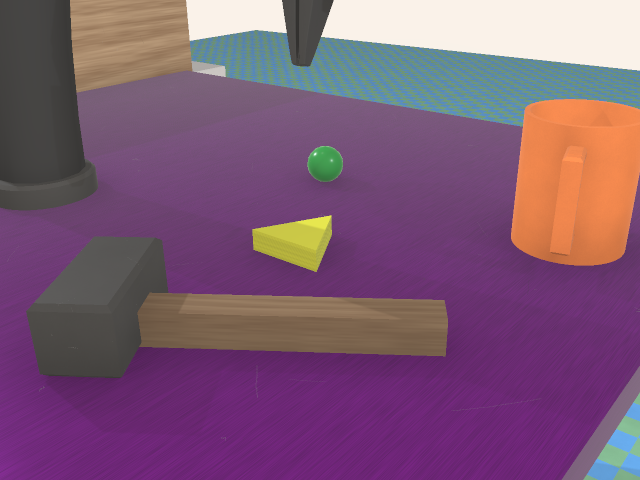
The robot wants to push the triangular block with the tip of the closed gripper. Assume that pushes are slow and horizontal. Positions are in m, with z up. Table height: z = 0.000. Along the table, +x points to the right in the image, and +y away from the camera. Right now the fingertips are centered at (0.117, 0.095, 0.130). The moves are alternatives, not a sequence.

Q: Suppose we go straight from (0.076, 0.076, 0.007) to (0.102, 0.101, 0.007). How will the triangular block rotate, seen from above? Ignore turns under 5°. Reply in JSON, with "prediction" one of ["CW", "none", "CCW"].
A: {"prediction": "CW"}

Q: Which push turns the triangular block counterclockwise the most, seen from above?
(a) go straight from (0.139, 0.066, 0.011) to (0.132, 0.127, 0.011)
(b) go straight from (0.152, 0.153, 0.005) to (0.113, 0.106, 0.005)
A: (a)

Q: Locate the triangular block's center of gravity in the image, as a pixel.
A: (300, 241)

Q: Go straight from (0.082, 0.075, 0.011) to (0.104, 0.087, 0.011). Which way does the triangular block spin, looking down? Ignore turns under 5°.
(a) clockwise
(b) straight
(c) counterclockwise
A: b

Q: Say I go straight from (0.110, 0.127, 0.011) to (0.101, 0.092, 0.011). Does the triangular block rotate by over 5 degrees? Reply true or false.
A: true

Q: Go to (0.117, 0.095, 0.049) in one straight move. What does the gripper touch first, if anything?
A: Nothing

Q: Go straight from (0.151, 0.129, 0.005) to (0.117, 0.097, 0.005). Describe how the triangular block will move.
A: It slides, and turns counterclockwise by about 25° (seen from above).

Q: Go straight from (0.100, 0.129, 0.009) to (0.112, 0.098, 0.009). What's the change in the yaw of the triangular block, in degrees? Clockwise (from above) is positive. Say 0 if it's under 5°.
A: 0

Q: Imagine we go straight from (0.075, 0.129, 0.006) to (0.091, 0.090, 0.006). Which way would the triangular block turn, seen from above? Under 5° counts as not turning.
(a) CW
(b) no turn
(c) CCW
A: c

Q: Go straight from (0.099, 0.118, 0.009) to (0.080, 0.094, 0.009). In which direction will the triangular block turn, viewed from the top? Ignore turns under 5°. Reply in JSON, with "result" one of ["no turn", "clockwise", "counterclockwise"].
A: {"result": "counterclockwise"}
